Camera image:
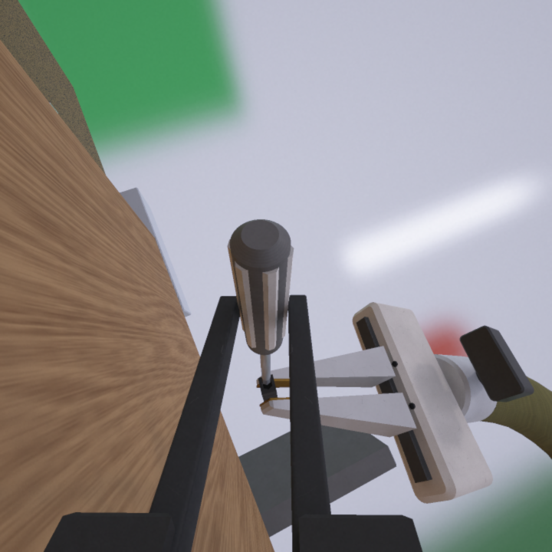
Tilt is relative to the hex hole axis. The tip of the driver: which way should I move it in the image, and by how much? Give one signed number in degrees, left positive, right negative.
-3°
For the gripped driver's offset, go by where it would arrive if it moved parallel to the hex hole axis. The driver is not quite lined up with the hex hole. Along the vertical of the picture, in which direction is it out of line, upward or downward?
Upward
